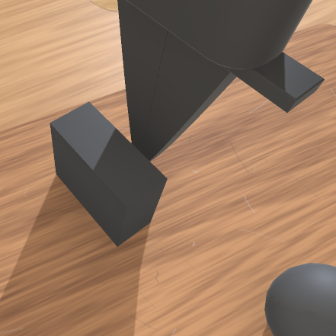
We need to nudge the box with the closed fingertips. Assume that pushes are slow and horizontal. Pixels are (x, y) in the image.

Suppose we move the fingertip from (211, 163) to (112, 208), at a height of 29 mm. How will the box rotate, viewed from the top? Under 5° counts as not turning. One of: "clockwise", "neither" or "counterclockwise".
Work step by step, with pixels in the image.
In the image, it goes mostly left.
The center of mass is at (103, 176). Projected to the push's height, it's at (104, 171).
The push's line passes below the center of mass.
Pushing left, below the center of mass, turns it clockwise.
Answer: clockwise
